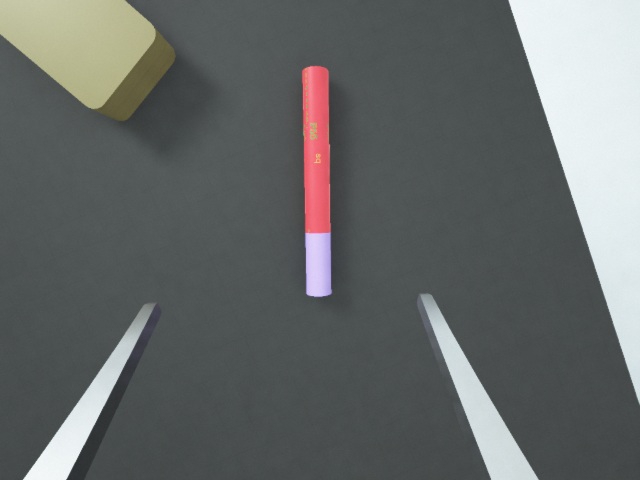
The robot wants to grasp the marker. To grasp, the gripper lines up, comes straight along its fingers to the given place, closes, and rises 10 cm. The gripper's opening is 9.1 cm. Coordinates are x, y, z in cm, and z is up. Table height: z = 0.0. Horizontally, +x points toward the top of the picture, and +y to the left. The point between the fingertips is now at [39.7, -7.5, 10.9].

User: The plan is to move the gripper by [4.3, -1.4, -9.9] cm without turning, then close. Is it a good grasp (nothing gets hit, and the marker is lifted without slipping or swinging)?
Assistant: Yes.

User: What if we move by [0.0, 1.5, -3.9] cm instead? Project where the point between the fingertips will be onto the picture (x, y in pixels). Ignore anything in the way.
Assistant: [262, 280]

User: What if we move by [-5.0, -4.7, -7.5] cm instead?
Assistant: [379, 350]

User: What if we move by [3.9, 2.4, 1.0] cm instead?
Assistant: [207, 188]

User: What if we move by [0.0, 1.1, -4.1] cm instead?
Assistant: [272, 279]
